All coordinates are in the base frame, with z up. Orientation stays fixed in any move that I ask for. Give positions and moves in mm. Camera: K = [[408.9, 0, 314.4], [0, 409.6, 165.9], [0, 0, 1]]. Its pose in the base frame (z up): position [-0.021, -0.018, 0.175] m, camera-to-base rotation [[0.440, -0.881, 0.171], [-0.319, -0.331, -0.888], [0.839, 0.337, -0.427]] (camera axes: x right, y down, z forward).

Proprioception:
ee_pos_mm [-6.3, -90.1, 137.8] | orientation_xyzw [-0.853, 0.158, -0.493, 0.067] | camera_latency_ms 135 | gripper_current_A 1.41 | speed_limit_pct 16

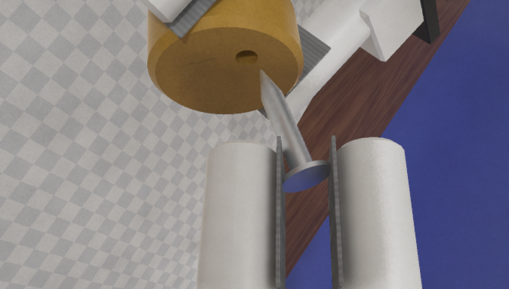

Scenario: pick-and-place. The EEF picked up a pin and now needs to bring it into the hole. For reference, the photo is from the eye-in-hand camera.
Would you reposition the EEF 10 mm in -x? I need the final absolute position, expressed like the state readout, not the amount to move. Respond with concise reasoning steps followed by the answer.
Now at [-6.3, -90.1, 137.8]
Move by [-10.0, 0.0, 0.0]
x: -6.3 - 10.0 = -16.3
y: -90.1 + 0.0 = -90.1
z: 137.8 + 0.0 = 137.8
Answer: [-16.3, -90.1, 137.8]
